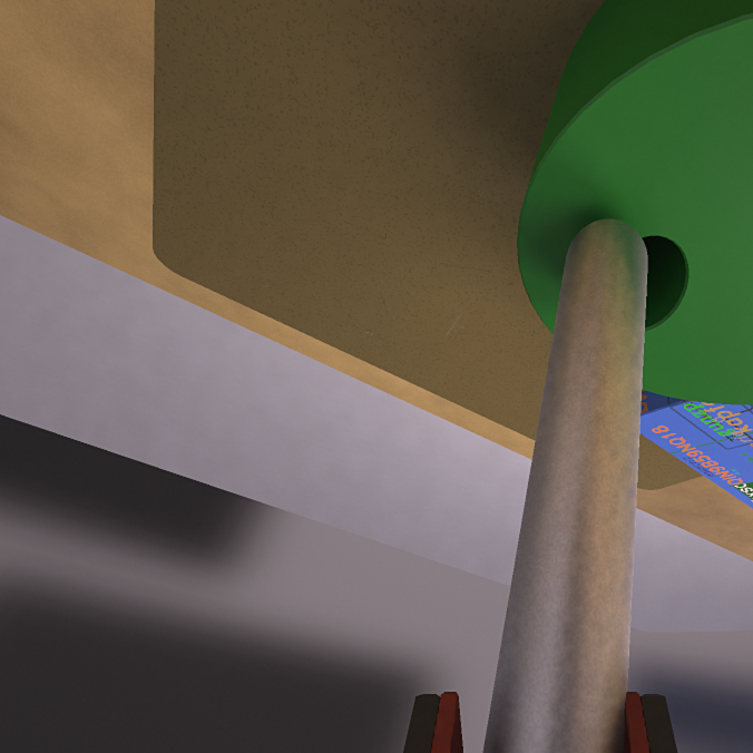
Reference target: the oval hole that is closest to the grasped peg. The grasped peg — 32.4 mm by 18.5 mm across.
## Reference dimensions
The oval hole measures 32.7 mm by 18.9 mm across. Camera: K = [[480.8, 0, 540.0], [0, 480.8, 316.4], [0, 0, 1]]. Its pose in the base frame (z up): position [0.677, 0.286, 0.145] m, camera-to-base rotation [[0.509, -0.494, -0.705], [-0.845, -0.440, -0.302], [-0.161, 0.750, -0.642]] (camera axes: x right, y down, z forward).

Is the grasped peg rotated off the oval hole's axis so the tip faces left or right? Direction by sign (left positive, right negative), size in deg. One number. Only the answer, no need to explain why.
0

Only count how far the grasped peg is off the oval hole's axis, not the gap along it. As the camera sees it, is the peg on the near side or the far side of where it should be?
the near side

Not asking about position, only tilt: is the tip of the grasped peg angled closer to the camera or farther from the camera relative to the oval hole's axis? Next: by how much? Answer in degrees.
closer, 8 degrees

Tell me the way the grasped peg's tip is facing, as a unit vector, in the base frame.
[0.11, 0.07, -0.99]

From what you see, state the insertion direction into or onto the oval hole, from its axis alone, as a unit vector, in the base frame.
[0.00, 0.00, -1.00]

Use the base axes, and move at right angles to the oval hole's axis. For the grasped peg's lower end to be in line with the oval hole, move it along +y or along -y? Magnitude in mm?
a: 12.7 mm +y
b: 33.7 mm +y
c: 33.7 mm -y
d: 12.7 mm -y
d

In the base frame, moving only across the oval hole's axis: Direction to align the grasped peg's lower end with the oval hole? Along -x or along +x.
-x

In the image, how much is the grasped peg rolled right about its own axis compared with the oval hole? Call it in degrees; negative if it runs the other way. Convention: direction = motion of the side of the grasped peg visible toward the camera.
-3

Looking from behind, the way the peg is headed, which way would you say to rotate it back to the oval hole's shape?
Clockwise.

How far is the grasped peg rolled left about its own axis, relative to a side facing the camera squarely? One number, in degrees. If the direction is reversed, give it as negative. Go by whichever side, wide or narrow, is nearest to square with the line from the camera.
-1
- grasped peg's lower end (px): [605, 269]
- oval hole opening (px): [642, 289]
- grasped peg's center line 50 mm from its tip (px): [581, 494]
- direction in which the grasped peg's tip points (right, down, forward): [0.16, -0.83, 0.54]
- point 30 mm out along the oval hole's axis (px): [639, 393]
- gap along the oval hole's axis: 3.4 mm
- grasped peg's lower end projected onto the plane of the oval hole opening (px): [606, 259]
